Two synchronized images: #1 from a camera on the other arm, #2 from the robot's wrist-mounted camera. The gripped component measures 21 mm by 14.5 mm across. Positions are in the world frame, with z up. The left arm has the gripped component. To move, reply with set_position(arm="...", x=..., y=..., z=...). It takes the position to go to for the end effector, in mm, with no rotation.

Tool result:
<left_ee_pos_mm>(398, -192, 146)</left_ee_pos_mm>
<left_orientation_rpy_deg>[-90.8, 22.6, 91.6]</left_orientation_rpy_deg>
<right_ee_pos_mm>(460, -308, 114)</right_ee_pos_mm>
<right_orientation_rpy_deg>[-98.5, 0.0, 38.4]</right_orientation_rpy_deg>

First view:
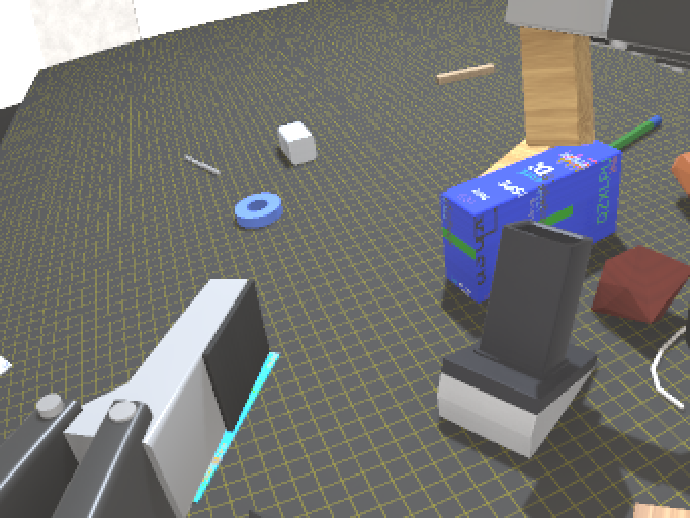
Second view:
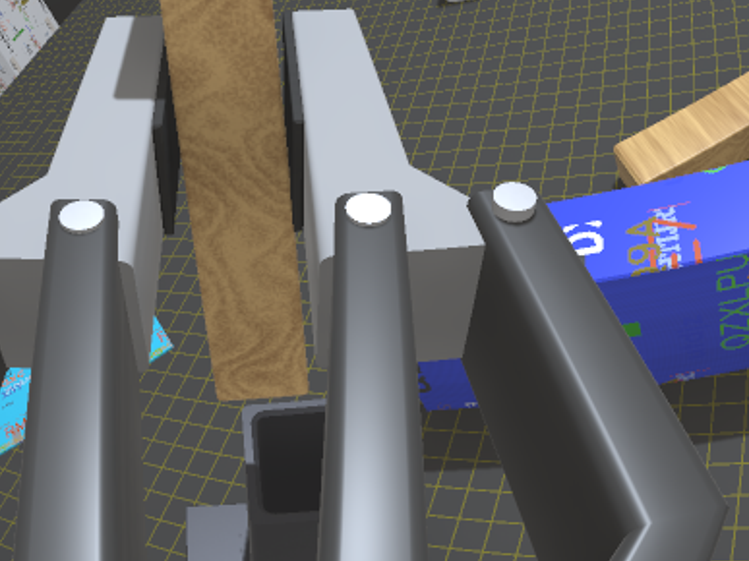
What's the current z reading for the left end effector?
146 mm
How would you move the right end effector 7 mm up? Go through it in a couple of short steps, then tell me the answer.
Now at (460, -308, 114)
Move by (0, 0, 7)
x: 460 + 0 = 460
y: -308 + 0 = -308
z: 114 + 7 = 121
Answer: set_position(arm="right", x=460, y=-308, z=121)
